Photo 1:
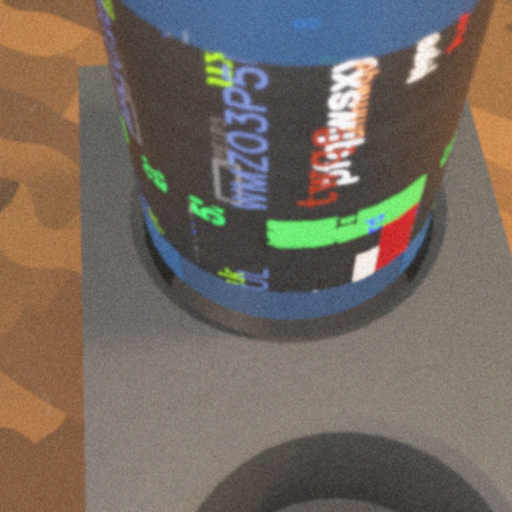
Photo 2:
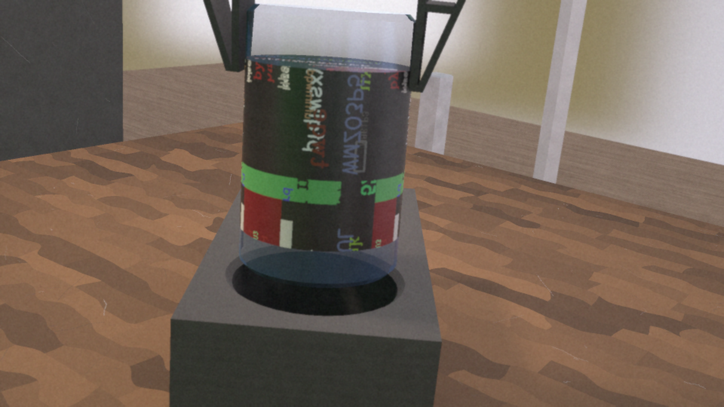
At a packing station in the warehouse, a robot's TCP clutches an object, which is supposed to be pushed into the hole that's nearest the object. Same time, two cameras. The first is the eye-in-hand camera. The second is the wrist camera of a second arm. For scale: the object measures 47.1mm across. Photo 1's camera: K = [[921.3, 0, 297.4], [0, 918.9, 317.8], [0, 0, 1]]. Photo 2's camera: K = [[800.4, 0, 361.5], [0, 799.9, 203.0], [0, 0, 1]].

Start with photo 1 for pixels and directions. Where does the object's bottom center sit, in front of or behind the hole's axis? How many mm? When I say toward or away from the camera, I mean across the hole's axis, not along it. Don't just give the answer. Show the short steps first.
Photo 1: bottom at (287, 196), hole at (288, 202)
Photo 2: bottom at (318, 262), hole at (315, 275)
Let g be the gap along the axis, d the offset away from photo 1's camera, and s the offset to the right in photo 1
s ≈ -0.1 mm
In photo 1 it looks 1.0 mm out along the axis: 0.58 g + 0.81 d = 1.0
In photo 2 it looks 4.1 mm out along the axis: 0.92 g - 0.39 d + 0.06 s = 4.1
Solving: g = 3.8 mm, d = -1.5 mm
Answer: 1.5 mm in front

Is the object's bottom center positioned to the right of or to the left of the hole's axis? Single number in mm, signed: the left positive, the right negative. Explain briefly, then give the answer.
Bottom at (287, 196), hole at (288, 202)
Gap along the axis ≈ 3.8 mm
Pushed straight in, it lands at (287, 209)
Its miss has a component of 0.7 px to the left
Scale that way ≈ 5.91 px/mm
Offset = 0.7 / 5.91 = 0.1 mm
Answer: 0.1

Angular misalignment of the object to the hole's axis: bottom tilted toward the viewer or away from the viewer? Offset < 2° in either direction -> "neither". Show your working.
If it were straight, the object would be seen about 36° from end-on
It's seen about 33° from end-on
Its back end leans 36 - 33 = 3° toward the viewer, so its bottom points away from the viewer
Answer: away

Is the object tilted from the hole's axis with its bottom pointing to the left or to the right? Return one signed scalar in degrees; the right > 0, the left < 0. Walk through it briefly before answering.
Bottom at (287, 196)
30 mm back along its center line: (291, 75)
If it were straight, that would be at (285, 65)
The difference has a component of 5.7 px to the right
At about 7.35 px/mm, that's 5.7 / 7.35 = 0.8 mm
Its back end leans asin(0.8 / 30) = 2° that way, so its bottom points to the left
Answer: -2
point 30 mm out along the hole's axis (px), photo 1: (286, 77)
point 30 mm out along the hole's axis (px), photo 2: (323, 180)
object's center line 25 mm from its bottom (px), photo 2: (322, 181)
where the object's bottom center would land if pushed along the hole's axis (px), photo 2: (317, 274)

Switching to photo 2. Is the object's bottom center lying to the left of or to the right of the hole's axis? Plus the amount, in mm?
0.3 mm right

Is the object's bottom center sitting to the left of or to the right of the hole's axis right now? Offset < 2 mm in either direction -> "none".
none
